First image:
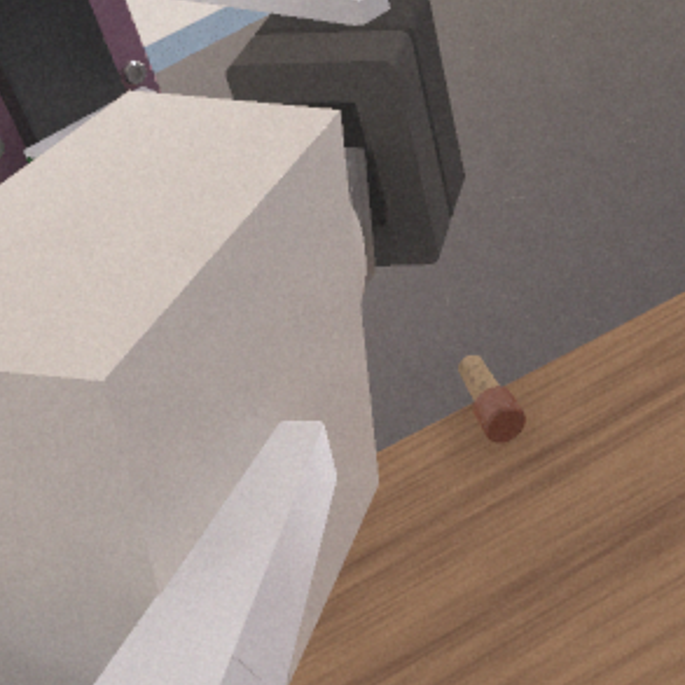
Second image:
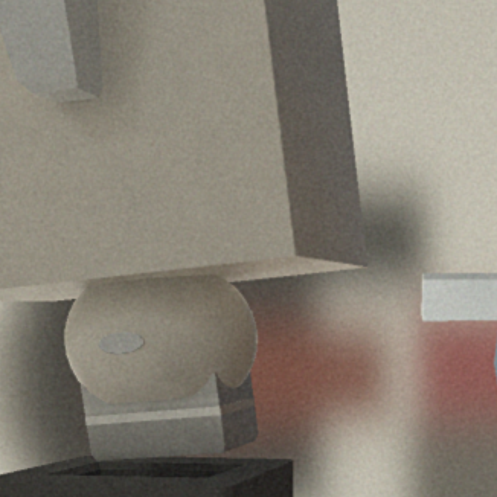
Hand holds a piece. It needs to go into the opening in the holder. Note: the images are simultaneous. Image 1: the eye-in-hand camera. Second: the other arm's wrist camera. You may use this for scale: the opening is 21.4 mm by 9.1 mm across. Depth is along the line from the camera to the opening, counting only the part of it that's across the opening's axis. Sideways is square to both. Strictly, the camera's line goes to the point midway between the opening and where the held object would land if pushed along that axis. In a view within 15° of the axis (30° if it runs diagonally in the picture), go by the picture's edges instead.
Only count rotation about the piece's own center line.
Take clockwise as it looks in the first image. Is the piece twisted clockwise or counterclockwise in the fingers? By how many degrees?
clockwise, 5.2°
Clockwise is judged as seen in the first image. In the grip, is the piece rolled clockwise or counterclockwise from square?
clockwise
